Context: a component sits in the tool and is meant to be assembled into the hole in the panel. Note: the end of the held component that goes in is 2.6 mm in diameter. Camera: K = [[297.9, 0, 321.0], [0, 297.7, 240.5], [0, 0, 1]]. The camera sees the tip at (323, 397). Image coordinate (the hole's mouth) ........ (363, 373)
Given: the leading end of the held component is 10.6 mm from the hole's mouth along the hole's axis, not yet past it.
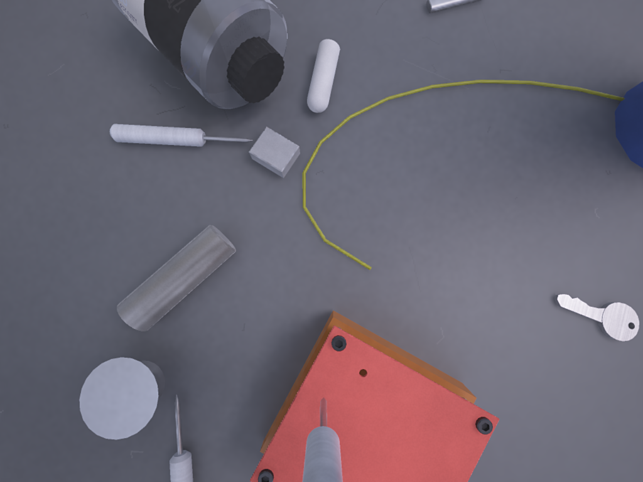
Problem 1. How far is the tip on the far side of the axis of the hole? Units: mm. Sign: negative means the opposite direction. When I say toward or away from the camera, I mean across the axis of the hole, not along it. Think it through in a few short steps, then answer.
Tip at (323, 397), hole at (363, 373)
Gap along the axis ≈ 10.6 mm
Pushed straight in, it lands at (323, 386)
Its miss has a component of 8.2 px to the far side
Scale that way ≈ 2.29 px/mm
Offset = 8.2 / 2.29 = 3.6 mm
Final answer: 3.6
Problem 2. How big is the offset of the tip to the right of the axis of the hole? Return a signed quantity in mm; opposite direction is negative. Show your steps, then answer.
Tip at (323, 397), hole at (363, 373)
Gap along the axis ≈ 10.6 mm
Pushed straight in, it lands at (323, 386)
Its miss has a component of 40.8 px left
Scale that way ≈ 2.23 px/mm
Offset = 40.8 / 2.23 = 18.3 mm
Final answer: -18.3
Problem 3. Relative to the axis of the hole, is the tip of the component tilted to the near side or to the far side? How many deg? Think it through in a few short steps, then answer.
Tip at (323, 397)
30 mm back along its center line: (323, 441)
If it were straight, that would be at (322, 442)
The difference has a component of 1.1 px to the near side
At about 3.33 px/mm, that's 1.1 / 3.33 = 0.3 mm
Its back end leans asin(0.3 / 30) = 1° that way, so its tip points to the far side
Final answer: 1° to the far side
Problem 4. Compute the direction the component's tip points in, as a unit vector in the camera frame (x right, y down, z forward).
[0.01, 0.07, 1.00]
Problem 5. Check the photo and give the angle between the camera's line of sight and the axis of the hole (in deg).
21
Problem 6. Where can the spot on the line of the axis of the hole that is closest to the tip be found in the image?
(366, 383)
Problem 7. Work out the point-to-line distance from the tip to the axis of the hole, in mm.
18.7
